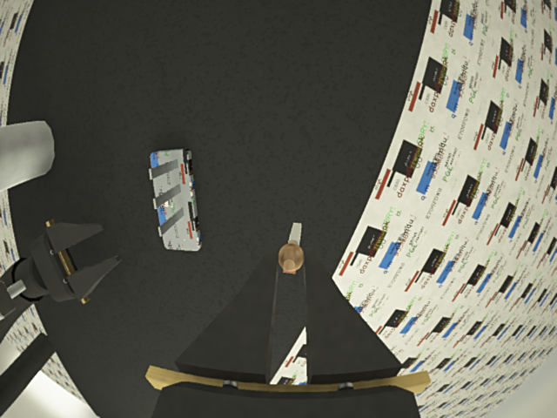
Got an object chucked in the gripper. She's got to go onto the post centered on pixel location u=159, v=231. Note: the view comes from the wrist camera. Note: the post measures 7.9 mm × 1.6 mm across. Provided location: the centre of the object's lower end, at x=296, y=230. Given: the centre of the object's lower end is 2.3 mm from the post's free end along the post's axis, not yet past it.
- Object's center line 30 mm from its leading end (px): x=291, y=255
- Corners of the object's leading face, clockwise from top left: x=293, y=222, x=301, y=223, x=300, y=238, x=292, y=237
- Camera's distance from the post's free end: 20.0 cm
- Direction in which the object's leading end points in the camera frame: [0.17, -0.41, 0.90]
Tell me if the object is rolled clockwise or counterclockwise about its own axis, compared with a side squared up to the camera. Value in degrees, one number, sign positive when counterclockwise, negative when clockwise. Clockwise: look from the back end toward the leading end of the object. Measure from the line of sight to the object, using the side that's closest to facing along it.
6
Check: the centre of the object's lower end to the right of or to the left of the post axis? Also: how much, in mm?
Right, 105 mm
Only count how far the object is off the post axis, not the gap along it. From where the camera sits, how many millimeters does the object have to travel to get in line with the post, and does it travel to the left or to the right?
105 mm, to the left
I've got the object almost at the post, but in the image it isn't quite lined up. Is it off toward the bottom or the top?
top
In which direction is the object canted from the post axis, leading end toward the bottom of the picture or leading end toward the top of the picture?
Up
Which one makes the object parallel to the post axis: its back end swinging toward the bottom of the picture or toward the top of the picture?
Up
